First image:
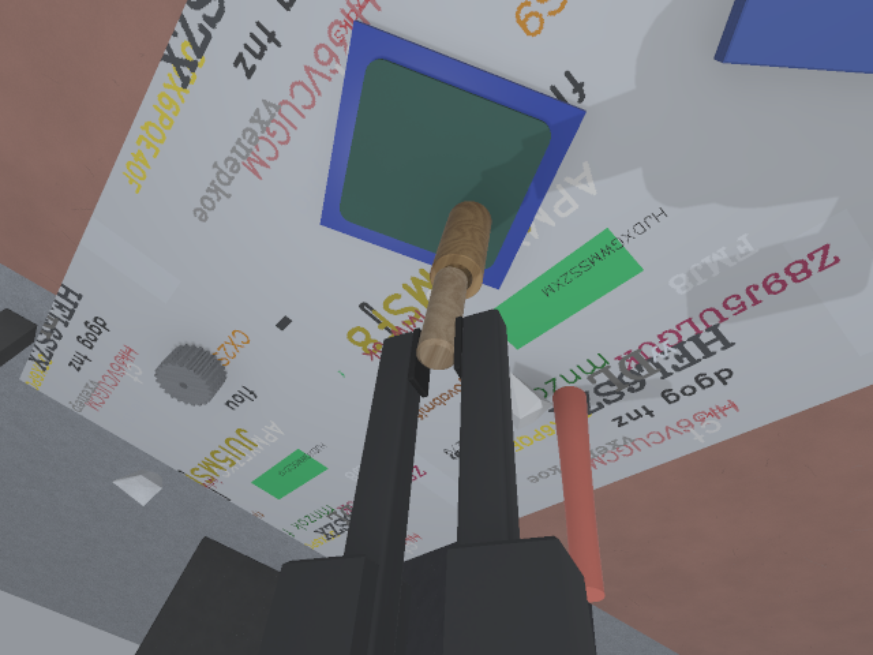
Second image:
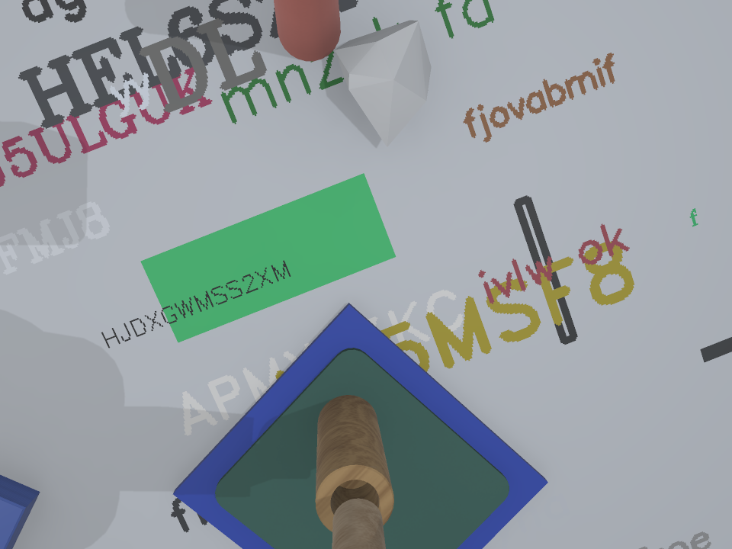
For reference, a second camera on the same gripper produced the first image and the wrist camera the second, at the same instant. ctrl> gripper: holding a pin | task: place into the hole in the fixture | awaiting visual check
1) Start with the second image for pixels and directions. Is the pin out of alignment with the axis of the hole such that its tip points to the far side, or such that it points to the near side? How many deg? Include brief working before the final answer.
If it were straight, the pin would be seen about 31° from end-on
It's seen about 30° from end-on
Its tail end leans 31 - 30 = 1° to the near side, so its tip points to the far side
So: 1° to the far side
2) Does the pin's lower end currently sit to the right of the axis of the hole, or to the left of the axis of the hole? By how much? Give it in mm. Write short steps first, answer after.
Tip at (357, 518), hole at (355, 502)
Gap along the axis ≈ 4.1 mm
Pushed straight in, it lands at (356, 510)
Its miss has a component of 0.9 px right
Scale that way ≈ 3.92 px/mm
Offset = 0.9 / 3.92 = 0.2 mm
So: 0.2 mm right
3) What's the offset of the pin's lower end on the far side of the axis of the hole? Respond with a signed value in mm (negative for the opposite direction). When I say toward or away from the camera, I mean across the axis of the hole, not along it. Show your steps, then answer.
The second image: tip at (357, 518), hole at (355, 502)
The first image: tip at (451, 279), hole at (455, 278)
Let g be the gap along the axis, d the offset away from the second image's camera, and s the offset to the right in the second image
s ≈ 0.2 mm
In the second image it looks 3.8 mm out along the axis: 0.49 g + 0.87 d = 3.8
In the first image it looks 0.9 mm out along the axis: 0.52 g - 0.65 d + 0.55 s = 0.9
Solving: g = 4.1 mm, d = 2.1 mm
So: 2.1
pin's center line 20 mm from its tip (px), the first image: (445, 311)
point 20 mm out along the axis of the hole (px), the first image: (448, 308)
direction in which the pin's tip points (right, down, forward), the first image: [0.13, -0.61, 0.78]
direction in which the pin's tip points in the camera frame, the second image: [-0.04, -0.14, 0.99]
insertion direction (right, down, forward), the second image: [-0.06, -0.16, 0.98]
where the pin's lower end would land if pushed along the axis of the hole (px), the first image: (452, 274)
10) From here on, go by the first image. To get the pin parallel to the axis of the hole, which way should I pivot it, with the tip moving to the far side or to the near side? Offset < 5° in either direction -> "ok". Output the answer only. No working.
ok
